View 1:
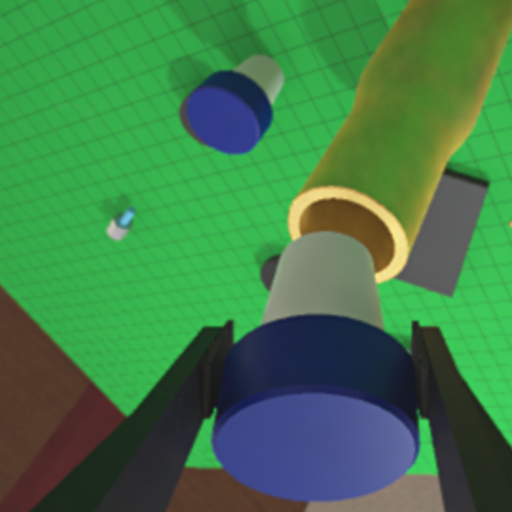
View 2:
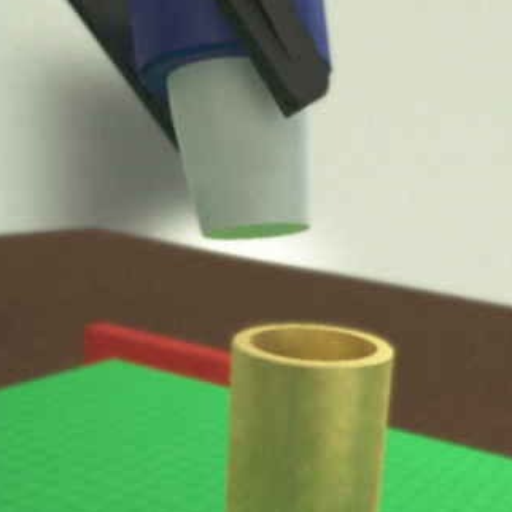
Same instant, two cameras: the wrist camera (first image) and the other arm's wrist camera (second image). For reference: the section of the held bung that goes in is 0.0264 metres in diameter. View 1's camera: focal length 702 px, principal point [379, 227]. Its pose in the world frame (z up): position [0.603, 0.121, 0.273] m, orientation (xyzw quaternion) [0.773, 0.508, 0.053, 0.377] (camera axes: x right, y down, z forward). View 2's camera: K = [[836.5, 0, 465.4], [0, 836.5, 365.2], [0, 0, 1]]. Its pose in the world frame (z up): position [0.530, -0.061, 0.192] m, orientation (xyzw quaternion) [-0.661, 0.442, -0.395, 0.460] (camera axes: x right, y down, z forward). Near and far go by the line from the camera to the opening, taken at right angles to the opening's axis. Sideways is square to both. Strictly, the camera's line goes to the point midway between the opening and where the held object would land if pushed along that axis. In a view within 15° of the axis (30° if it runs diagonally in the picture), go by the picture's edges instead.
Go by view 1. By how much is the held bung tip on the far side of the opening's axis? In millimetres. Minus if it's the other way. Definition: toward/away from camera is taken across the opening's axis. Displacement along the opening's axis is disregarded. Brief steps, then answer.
View 1: tip at [326, 266], opening at [346, 238]
View 2: tip at [257, 232], opening at [314, 343]
Let g be the gap along the axis, d the offset away from view 1's camera, and s the offset to the right in view 1
s ≈ -1.1 mm
In view 1 it looks 7.7 mm out along the axis: 0.73 g + 0.69 d = 7.7
In view 2 it looks -12.6 mm across the axis (right is positive): 0.98 d - 0.21 s = -12.6
Solving: g = 22.9 mm, d = -13.1 mm
=> -13.1

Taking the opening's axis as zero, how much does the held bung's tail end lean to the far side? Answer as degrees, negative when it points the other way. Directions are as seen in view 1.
-8

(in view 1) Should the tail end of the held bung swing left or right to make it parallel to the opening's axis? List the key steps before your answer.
Tip at [326, 266]
30 mm back along its center line: [320, 374]
If it were straight, that would be at [272, 369]
The difference has a component of 44.7 px right
At about 5.13 px/mm, that's 44.7 / 5.13 = 8.7 mm
Its tail end leans asin(8.7 / 30) = 17° that way, so its tip points left
=> Left
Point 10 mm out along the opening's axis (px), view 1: [333, 264]
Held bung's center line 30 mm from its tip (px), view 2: [238, 79]
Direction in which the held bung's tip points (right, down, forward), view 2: [0.11, 0.99, 0.04]
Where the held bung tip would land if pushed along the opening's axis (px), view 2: [251, 343]
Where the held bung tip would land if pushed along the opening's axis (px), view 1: [359, 204]

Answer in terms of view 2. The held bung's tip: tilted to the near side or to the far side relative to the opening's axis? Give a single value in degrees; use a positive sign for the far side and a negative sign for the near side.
-16

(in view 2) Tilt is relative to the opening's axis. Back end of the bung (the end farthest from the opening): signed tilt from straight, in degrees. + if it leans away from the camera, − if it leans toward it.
16°

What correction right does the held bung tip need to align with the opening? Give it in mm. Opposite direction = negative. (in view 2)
12.7

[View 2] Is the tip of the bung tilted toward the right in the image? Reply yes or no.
yes

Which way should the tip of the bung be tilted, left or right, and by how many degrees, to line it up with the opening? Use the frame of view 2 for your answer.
Left, 10 degrees
